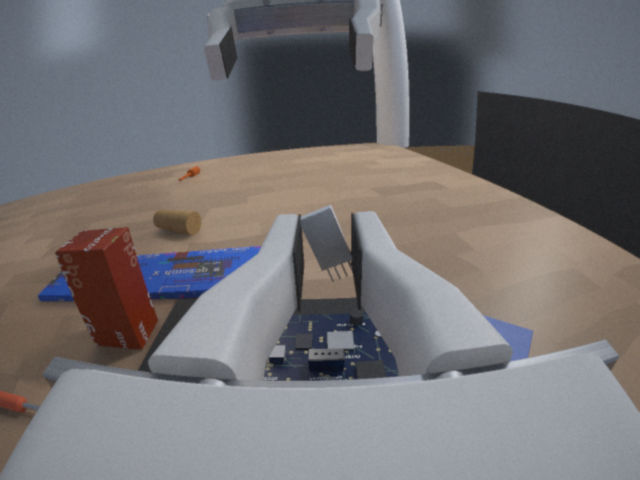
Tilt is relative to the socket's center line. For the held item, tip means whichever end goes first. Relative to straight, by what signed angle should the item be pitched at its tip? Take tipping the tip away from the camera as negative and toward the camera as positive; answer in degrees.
-3°
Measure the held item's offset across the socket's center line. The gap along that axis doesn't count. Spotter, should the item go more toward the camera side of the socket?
Yes
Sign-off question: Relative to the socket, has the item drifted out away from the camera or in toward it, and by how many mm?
Out away from the camera, 6.9 mm
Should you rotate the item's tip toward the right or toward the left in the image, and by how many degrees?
Toward the left, 21°
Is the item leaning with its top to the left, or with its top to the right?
Top to the left
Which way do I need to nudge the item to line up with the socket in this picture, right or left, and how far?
Left, 6.9 mm
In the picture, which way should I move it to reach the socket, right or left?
left
